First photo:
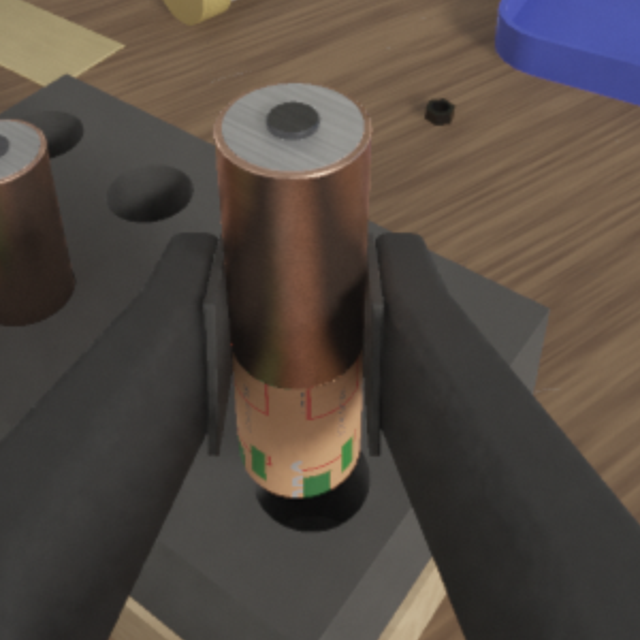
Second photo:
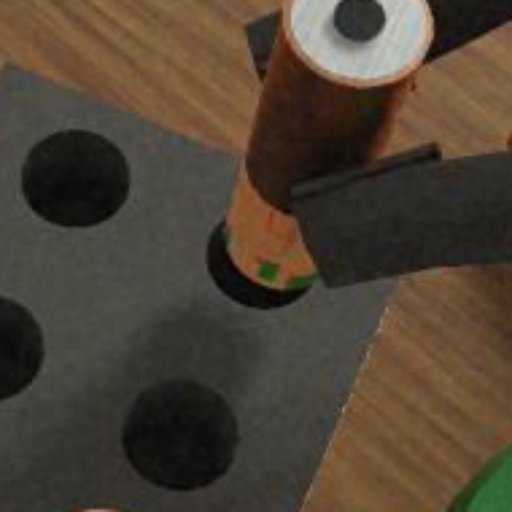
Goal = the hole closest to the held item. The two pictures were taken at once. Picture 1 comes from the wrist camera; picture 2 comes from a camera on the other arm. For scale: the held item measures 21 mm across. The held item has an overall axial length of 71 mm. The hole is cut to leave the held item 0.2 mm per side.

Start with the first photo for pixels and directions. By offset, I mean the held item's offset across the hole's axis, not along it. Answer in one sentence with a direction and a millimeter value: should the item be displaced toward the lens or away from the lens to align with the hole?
It should be displaced 1.4 mm away from the lens.
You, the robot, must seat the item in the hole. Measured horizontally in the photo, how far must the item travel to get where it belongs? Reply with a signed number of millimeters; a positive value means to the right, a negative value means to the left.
+2.1 mm
